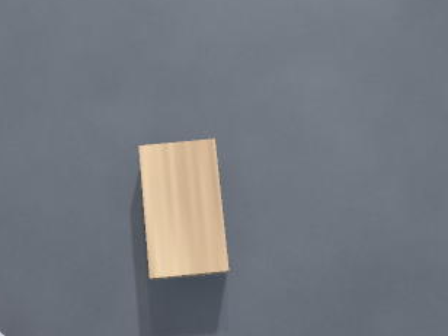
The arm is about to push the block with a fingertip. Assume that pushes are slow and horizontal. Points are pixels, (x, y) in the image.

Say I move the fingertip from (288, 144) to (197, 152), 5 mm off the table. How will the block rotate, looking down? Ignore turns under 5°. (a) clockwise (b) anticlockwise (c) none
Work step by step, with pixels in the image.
In the image, it goes mostly left.
The center of mass is at (183, 210).
The push's line passes above the center of mass.
Pushing left, above the center of mass, turns it counterclockwise.
Answer: b
